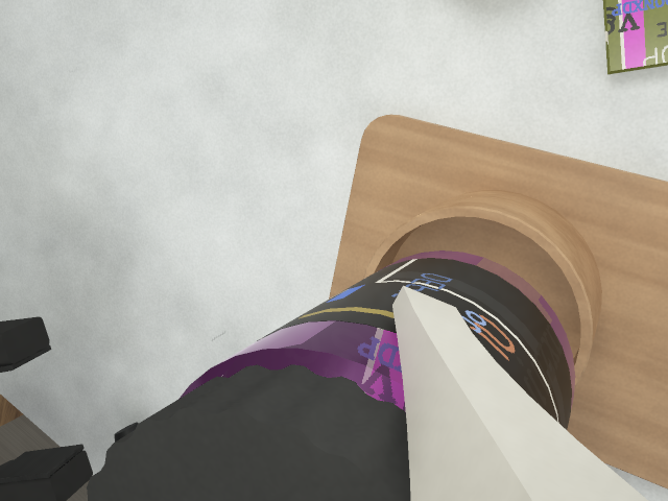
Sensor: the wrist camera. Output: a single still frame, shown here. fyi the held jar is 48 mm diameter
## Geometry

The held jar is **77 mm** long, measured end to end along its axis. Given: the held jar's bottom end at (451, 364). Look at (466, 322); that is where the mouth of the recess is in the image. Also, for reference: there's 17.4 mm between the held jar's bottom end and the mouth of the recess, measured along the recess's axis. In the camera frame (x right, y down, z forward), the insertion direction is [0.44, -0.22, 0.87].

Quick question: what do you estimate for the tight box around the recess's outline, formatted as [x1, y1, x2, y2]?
[367, 217, 580, 422]

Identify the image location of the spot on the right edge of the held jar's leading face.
(564, 384)

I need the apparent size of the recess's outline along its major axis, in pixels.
221 px

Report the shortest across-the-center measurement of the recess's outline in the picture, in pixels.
197 px

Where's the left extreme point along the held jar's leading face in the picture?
(352, 346)

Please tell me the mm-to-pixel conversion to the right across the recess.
4.4

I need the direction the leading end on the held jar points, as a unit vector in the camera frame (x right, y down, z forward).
[0.42, -0.18, 0.89]

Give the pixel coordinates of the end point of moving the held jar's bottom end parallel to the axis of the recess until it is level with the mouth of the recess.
(472, 335)

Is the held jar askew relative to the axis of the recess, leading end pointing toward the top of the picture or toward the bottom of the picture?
down

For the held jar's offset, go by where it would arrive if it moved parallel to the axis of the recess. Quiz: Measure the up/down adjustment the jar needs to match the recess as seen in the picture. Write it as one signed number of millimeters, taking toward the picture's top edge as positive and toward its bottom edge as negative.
+2.9 mm

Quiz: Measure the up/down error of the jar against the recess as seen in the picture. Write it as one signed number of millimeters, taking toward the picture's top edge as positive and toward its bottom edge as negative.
-2.9 mm

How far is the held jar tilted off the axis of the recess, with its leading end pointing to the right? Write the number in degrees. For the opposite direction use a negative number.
-1.2
